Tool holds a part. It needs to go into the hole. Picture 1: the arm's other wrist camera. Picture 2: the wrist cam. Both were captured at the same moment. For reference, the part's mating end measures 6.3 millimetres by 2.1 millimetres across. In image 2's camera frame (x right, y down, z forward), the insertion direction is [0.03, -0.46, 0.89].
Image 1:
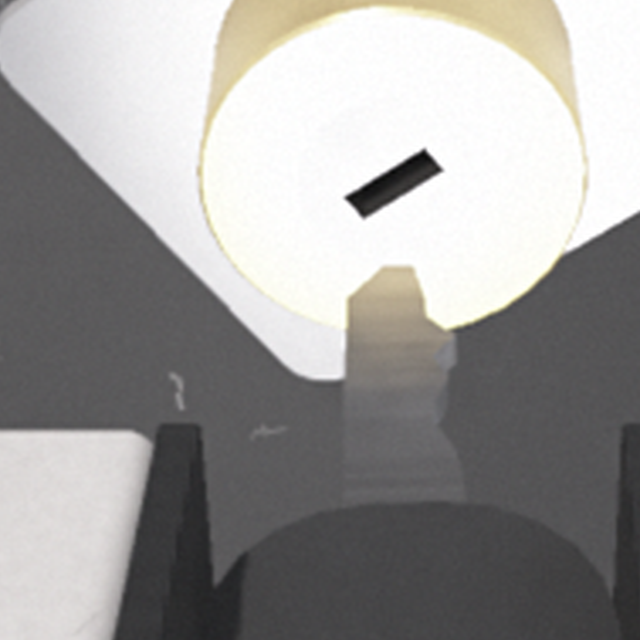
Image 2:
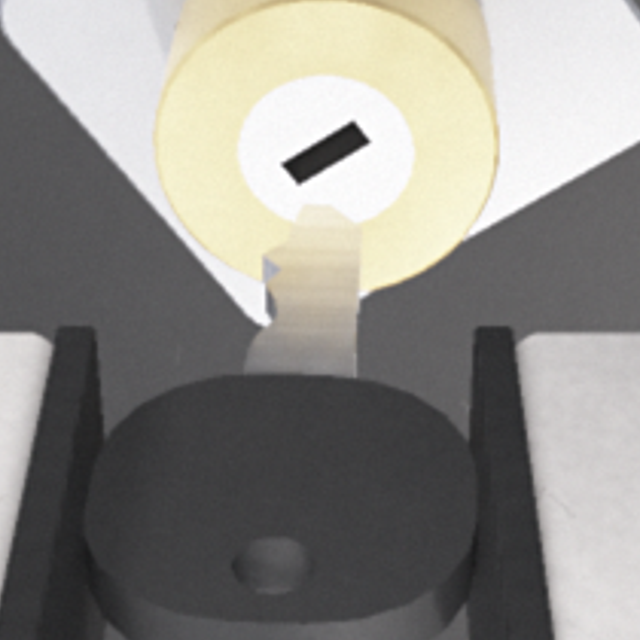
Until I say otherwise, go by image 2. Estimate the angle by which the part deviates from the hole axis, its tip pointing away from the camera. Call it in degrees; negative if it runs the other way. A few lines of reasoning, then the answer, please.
Tip at (317, 217)
30 mm back along its center line: (282, 513)
If it were straight, that would be at (293, 530)
The difference has a component of 16.0 px towards the camera
At about 15.08 px/mm, that's 16.0 / 15.08 = 1.1 mm
Its rear end leans asin(1.1 / 30) = 2° that way, so its tip points away from the camera
So: 2
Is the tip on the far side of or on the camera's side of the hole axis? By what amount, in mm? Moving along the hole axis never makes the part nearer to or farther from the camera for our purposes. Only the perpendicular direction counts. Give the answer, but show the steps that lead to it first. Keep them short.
Image 2: tip at (317, 217), hole at (325, 152)
Image 1: tip at (398, 278), hole at (393, 183)
Let g be the gap along the axis, d the offset away from image 2's camera, and s the offset to the right in image 2
s ≈ -0.3 mm
In image 2 it looks 4.3 mm out along the axis: 0.5 g + 0.86 d = 4.3
In image 1 it looks 5.6 mm out along the axis: 0.56 g - 0.83 d - 0.04 s = 5.6
Solving: g = 9.3 mm, d = -0.4 mm
So: 0.4 mm to the camera's side
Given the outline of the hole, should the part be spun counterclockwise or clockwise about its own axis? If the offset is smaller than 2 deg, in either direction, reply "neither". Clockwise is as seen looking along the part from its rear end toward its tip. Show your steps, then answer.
Across its tip, its midline runs from (302, 217) to (331, 217)
Matched to the hole, that would run from (305, 224) to (328, 210)
So it's rolled about 35° clockwise
So: counterclockwise
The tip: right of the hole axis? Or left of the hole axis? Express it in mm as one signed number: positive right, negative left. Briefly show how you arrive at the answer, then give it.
Tip at (317, 217), hole at (325, 152)
Gap along the axis ≈ 9.3 mm
Pushed straight in, it lands at (322, 146)
Its miss has a component of 4.1 px left
Scale that way ≈ 14.18 px/mm
Offset = 4.1 / 14.18 = 0.3 mm
So: -0.3
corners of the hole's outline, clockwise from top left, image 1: (340, 196), (425, 144), (447, 170), (363, 221)
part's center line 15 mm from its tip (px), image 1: (404, 456)
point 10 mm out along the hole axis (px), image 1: (393, 278)
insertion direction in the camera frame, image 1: [-0.03, -0.53, 0.84]
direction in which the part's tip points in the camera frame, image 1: [-0.05, -0.56, 0.82]
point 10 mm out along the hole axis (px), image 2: (320, 229)
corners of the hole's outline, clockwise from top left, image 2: (278, 163), (354, 117), (373, 142), (298, 187)
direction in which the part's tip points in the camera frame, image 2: [0.05, -0.43, 0.90]
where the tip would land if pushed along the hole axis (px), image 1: (398, 190)
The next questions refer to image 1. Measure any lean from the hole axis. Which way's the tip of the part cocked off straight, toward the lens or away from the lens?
Toward
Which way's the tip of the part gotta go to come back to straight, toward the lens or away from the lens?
Away
